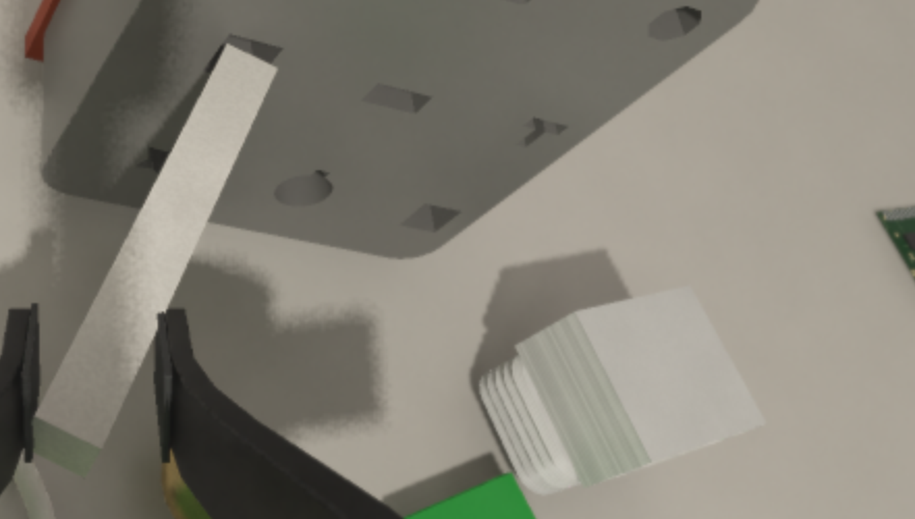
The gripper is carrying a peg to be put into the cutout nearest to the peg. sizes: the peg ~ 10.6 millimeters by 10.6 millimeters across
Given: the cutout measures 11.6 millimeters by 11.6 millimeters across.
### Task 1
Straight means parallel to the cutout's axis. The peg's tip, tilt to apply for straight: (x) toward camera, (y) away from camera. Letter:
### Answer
x

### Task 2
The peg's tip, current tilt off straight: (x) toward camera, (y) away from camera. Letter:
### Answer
y

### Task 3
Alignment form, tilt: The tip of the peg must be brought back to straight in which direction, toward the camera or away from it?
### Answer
The tip must be brought back 15° toward the camera.

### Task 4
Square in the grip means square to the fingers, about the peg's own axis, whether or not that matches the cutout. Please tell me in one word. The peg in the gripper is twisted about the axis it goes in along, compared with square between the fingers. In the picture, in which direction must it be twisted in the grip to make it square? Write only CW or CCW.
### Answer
CCW

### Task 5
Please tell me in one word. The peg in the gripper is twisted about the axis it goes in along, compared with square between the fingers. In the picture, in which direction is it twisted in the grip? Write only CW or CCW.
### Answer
CW

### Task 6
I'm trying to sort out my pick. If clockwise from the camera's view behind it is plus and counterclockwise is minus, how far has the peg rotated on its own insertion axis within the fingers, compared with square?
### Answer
15°

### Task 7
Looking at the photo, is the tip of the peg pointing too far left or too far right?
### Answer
It's pointing too far right.

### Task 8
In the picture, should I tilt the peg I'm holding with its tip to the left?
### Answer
Yes

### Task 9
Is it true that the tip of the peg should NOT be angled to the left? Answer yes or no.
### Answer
no

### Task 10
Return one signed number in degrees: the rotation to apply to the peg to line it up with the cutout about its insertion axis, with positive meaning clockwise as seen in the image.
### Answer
8

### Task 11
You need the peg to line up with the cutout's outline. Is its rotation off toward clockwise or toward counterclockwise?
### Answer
It's off toward counterclockwise.

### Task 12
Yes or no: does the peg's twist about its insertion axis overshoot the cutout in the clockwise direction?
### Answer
No
